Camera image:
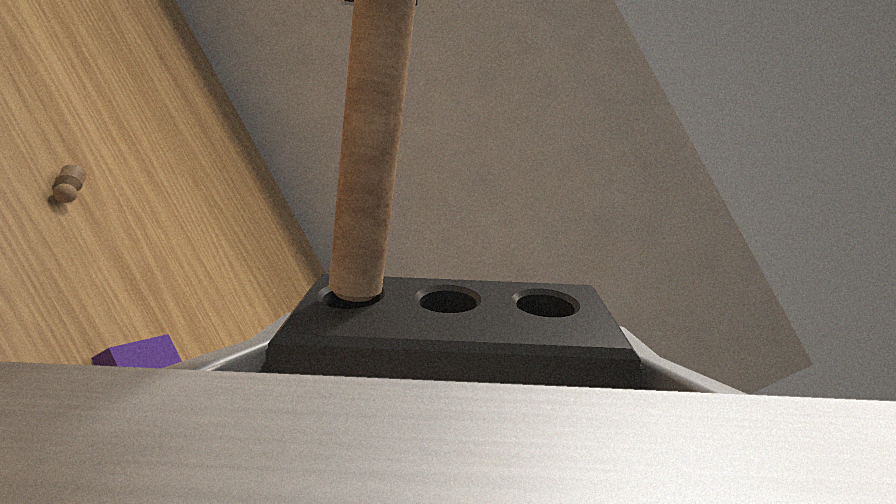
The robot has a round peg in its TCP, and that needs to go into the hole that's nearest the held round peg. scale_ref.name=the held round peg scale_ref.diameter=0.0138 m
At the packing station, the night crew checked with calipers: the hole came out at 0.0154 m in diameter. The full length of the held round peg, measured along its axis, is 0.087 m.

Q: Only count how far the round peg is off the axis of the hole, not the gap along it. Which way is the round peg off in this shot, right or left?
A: It's off to the right.
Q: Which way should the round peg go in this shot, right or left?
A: It should go left.
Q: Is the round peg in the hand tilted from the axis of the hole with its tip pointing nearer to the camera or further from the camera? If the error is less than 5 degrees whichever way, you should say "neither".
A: neither
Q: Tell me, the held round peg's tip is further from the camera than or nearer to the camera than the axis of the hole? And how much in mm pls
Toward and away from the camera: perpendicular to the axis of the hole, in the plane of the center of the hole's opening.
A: nearer, 2.5 mm
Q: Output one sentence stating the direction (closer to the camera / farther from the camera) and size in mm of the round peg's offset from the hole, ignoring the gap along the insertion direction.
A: The round peg is 2.5 mm closer to the camera.
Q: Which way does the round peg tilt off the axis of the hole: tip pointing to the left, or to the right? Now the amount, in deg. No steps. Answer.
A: left, 7 degrees
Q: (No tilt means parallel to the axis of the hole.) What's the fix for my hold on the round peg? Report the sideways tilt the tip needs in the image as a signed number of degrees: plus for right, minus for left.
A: 7°
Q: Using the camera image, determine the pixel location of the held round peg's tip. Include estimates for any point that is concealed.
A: (354, 294)
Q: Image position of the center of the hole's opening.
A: (351, 293)
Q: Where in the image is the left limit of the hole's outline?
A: (321, 295)
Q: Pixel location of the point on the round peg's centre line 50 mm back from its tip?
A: (375, 97)
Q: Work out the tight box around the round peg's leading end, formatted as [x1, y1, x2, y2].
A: [336, 288, 373, 301]
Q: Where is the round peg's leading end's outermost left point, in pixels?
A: (335, 293)
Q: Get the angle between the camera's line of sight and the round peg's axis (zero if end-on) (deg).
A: 69 degrees
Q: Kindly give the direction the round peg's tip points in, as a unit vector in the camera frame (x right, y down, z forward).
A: [-0.15, 0.96, 0.24]
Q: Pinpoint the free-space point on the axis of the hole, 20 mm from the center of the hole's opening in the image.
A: (348, 222)
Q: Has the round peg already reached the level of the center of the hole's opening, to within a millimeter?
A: yes
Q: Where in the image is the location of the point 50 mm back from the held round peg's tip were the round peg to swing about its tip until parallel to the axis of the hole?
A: (347, 94)
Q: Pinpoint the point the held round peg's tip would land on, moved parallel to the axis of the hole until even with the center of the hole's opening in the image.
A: (354, 297)
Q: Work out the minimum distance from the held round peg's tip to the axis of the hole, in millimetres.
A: 2.7 mm
